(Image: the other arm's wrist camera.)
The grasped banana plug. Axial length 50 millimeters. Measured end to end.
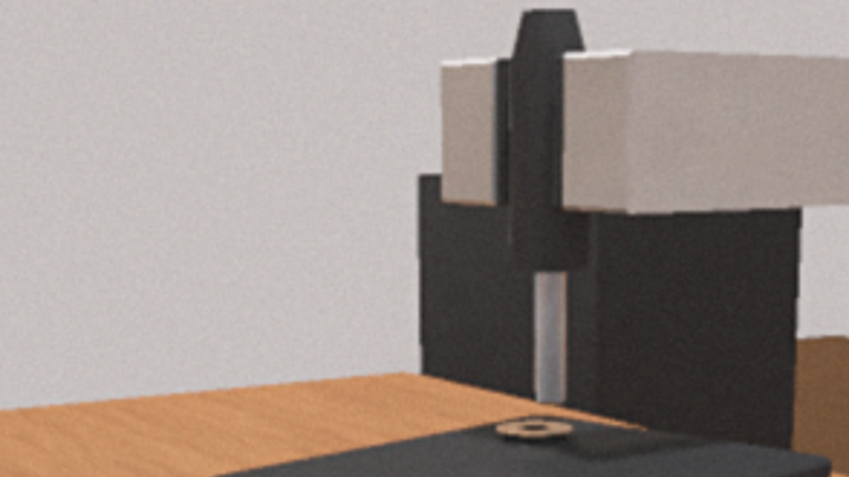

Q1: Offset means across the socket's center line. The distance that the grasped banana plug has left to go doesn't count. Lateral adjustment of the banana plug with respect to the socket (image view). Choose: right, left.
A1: Left

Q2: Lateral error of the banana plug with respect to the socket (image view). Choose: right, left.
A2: Right
